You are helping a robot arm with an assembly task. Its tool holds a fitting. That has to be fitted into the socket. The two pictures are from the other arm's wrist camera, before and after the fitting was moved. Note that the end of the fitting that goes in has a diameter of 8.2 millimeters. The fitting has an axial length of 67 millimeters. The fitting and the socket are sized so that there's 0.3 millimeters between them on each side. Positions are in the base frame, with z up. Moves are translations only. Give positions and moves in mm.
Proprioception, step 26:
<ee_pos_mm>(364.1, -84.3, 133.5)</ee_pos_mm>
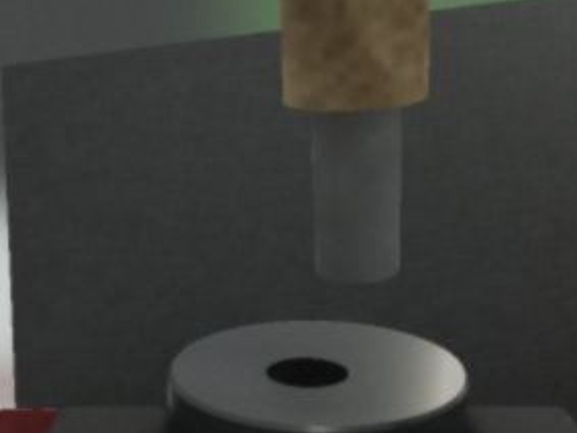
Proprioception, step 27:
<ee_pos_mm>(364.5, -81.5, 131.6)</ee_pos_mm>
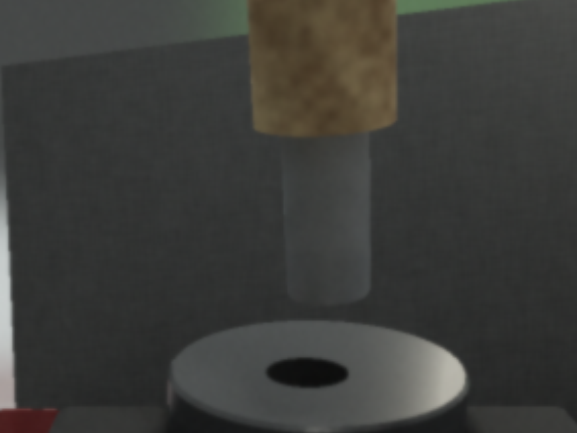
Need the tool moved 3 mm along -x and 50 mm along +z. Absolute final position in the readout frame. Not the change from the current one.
(361.5, -81.5, 181.6)
